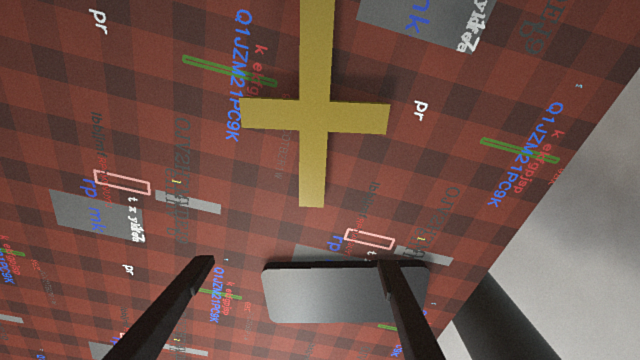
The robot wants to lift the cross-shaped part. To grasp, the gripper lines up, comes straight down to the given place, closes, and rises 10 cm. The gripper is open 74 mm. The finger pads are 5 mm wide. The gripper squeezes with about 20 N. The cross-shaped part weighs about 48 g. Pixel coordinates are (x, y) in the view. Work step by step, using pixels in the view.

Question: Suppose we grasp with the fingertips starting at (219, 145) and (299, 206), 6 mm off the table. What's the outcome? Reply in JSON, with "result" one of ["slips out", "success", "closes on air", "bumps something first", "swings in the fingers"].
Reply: Way in: clear.
Between the pads: nothing. They close 1 mm to the side of it.
Answer: {"result": "closes on air"}
